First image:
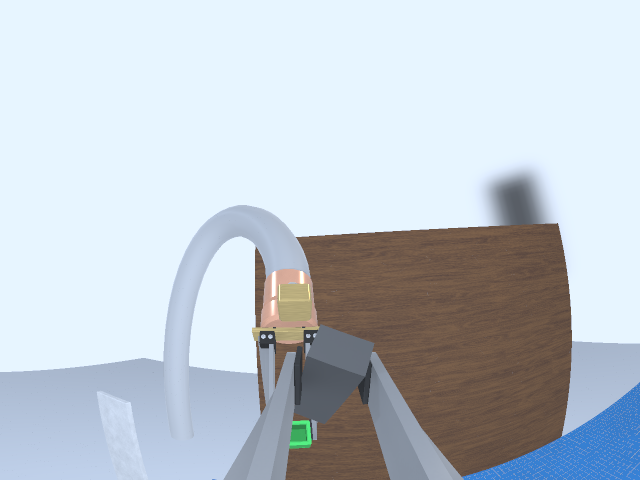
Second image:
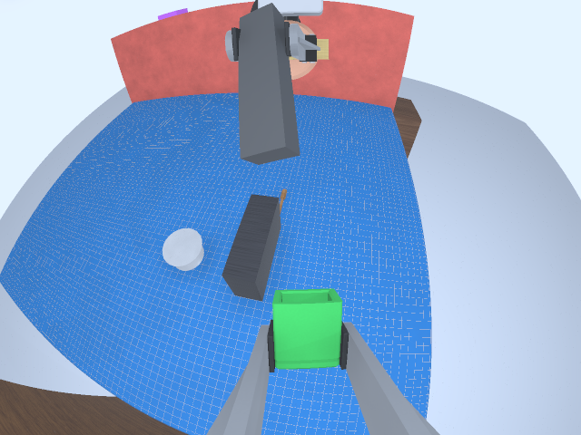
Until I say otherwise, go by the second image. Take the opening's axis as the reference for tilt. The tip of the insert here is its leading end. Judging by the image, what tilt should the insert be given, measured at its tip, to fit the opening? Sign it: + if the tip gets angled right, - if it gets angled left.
-4°
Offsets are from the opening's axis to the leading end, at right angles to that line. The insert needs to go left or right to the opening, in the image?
Right
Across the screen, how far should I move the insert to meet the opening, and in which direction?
15.6 mm to the right
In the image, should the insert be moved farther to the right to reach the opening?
Yes
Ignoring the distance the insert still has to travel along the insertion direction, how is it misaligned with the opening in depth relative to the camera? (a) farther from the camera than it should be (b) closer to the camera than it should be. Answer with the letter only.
b
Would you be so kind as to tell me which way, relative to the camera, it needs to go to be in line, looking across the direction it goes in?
Away from the camera
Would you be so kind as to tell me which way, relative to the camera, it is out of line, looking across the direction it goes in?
Toward the camera
